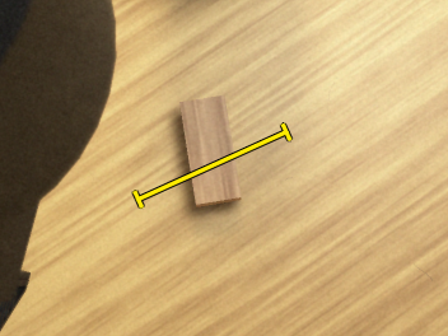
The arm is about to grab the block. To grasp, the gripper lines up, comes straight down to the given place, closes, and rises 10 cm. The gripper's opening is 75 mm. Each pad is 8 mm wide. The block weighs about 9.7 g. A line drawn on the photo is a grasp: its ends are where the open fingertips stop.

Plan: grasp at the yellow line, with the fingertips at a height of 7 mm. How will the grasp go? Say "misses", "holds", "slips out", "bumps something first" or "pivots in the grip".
holds
